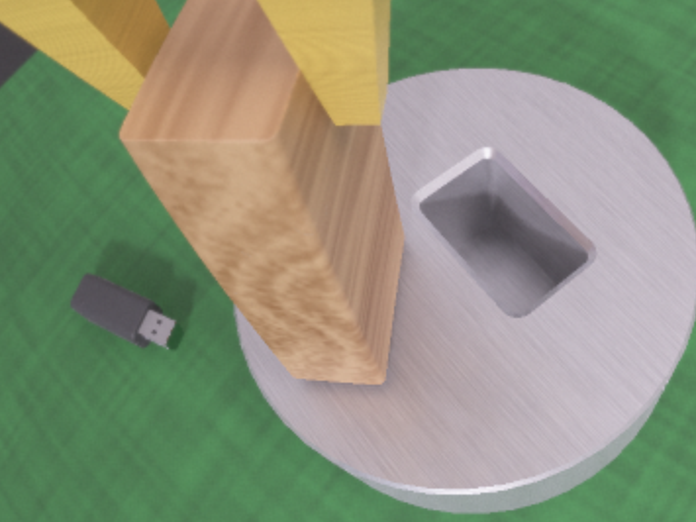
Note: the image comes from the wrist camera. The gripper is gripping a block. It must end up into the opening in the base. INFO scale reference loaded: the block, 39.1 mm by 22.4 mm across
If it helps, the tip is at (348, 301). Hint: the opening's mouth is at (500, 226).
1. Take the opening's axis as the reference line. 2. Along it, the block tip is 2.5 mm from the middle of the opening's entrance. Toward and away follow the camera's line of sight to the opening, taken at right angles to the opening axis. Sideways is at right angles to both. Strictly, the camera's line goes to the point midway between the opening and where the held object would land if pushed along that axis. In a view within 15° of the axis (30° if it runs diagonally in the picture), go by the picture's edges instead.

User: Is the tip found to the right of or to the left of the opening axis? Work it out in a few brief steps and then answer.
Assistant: Tip at (348, 301), opening at (500, 226)
Gap along the axis ≈ 2.5 mm
Pushed straight in, it lands at (351, 306)
Its miss has a component of 168.1 px left
Scale that way ≈ 4.15 px/mm
Offset = 168.1 / 4.15 = 40.5 mm
=> Left
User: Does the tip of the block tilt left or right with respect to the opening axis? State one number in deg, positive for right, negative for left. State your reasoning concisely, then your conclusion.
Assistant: Tip at (348, 301)
50 mm back along its center line: (293, 173)
If it were straight, that would be at (276, 179)
The difference has a component of 18.3 px right
At about 5.69 px/mm, that's 18.3 / 5.69 = 3.2 mm
Its upper end leans asin(3.2 / 50) = 4° that way, so its tip points left
=> -4
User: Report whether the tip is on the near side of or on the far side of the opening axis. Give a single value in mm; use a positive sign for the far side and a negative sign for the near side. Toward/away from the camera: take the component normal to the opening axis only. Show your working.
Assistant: Tip at (348, 301), opening at (500, 226)
Gap along the axis ≈ 2.5 mm
Pushed straight in, it lands at (351, 306)
Its miss has a component of 25.8 px to the near side
Scale that way ≈ 3.68 px/mm
Offset = 25.8 / 3.68 = 7.0 mm
=> -7.0
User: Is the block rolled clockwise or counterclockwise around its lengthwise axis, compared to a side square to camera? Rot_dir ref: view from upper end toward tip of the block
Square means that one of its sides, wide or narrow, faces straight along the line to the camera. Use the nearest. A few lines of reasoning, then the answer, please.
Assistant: Across its tip, its midline runs from (303, 298) to (394, 304)
Square to the camera, that would run from (305, 322) to (391, 281)
So it's rolled about 32° clockwise
=> Clockwise
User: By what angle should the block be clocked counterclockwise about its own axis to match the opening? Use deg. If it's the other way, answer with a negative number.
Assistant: 43
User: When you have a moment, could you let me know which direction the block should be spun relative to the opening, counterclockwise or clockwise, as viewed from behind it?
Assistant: Counterclockwise
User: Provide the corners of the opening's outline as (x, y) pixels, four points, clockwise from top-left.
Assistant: (413, 201), (488, 150), (593, 253), (516, 314)
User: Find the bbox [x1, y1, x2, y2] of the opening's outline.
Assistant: [413, 150, 593, 314]
